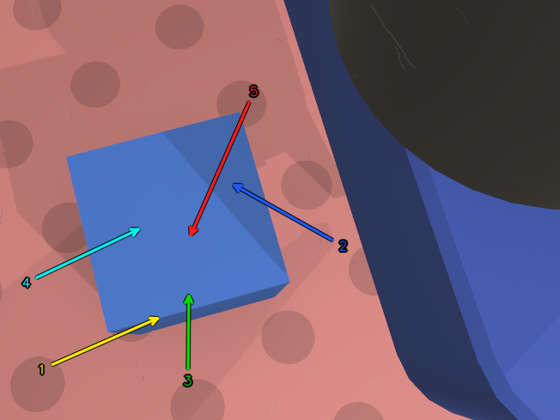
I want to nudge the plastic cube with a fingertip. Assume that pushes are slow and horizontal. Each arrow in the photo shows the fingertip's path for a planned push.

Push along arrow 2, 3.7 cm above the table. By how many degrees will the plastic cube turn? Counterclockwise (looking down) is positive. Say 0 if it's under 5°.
16
